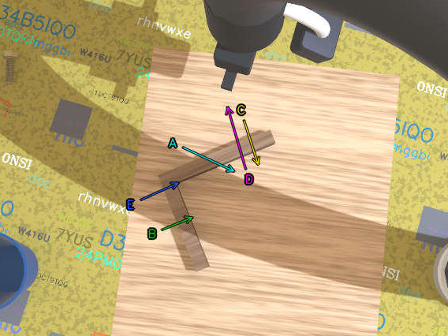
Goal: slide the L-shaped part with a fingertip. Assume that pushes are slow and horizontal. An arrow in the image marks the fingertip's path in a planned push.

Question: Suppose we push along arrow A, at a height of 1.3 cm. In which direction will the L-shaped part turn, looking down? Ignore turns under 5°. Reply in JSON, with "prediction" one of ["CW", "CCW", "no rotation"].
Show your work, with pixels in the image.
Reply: The push goes from (183, 147) to (233, 170).
In the image, it goes mostly right.
The center of mass is at (204, 187).
The push's line passes above the center of mass.
Pushing right, above the center of mass, turns it clockwise.
Answer: {"prediction": "CW"}
